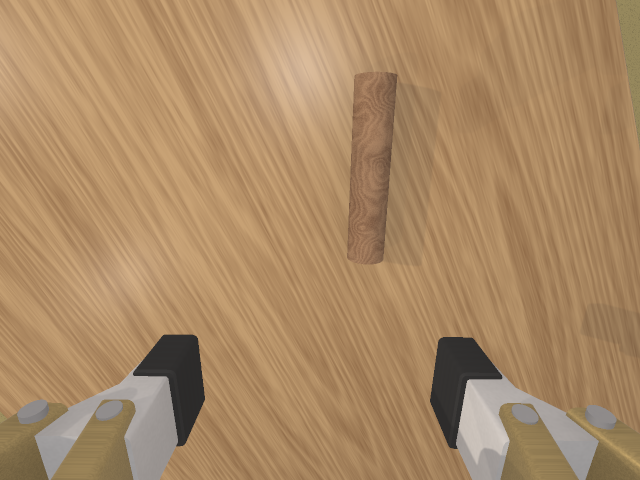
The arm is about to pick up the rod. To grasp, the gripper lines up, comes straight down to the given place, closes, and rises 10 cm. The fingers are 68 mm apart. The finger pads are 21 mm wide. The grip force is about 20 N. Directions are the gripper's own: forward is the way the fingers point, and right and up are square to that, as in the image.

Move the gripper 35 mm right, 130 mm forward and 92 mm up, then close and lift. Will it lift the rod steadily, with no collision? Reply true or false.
true

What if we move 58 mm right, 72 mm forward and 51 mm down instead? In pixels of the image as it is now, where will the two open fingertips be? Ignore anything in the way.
[360, 357] and [482, 359]

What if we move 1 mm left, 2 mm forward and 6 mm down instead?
[203, 379] and [425, 382]
